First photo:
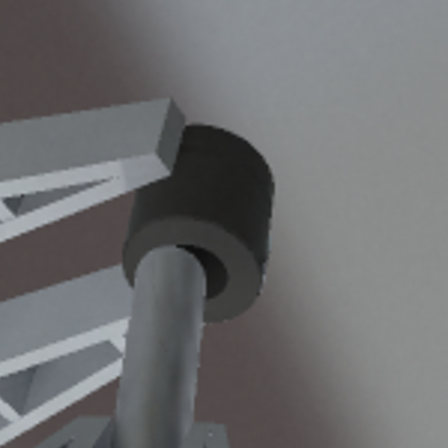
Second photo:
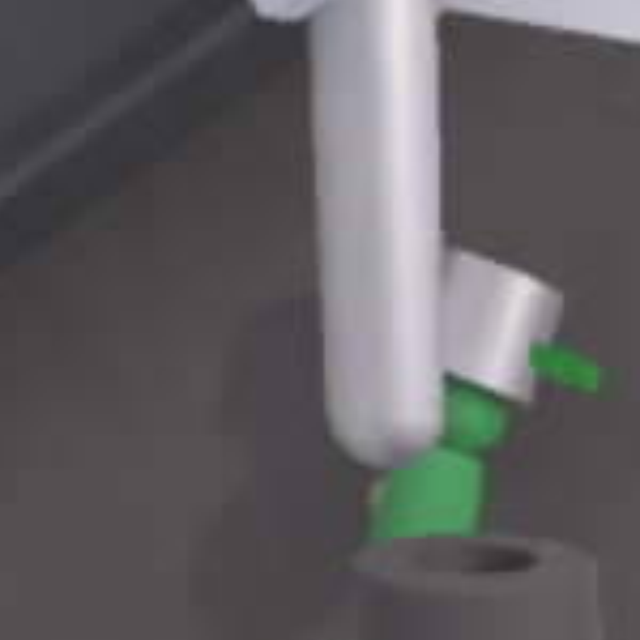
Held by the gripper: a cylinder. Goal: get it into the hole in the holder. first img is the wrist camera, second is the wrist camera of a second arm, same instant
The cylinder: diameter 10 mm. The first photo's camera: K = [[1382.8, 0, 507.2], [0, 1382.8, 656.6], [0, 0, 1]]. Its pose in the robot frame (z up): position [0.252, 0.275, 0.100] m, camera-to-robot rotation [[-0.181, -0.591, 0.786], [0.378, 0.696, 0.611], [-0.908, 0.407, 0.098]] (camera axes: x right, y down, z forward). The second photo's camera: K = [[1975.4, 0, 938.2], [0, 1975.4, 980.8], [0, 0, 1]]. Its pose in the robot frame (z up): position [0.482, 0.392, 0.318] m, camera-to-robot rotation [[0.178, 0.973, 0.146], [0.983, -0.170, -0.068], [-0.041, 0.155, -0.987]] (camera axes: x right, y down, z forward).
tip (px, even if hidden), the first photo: (173, 259)
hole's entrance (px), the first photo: (192, 273)
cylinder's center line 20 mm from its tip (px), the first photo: (161, 355)
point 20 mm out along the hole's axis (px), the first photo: (176, 365)
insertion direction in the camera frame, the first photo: [-0.01, -0.83, 0.55]
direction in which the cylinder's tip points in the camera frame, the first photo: [-0.05, -0.83, 0.56]
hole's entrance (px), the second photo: (475, 559)
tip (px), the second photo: (387, 466)
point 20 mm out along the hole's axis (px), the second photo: (466, 324)
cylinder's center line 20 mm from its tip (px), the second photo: (379, 225)
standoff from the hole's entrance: 7 mm
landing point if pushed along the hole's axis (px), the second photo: (392, 545)
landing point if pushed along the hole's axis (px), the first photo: (179, 227)

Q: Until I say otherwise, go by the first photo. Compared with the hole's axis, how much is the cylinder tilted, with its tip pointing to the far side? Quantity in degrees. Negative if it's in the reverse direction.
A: 1

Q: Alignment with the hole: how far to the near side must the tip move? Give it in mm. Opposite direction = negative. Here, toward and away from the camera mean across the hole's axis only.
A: -8

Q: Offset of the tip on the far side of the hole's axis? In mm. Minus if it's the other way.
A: -8

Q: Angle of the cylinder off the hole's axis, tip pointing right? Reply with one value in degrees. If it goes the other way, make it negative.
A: -2

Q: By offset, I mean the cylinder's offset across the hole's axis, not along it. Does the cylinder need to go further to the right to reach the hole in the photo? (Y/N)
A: Y

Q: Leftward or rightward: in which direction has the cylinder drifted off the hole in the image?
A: Leftward

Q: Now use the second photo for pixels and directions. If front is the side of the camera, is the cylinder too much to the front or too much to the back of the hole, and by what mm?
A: Too much to the back, 5 mm.

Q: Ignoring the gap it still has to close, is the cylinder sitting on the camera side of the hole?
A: No
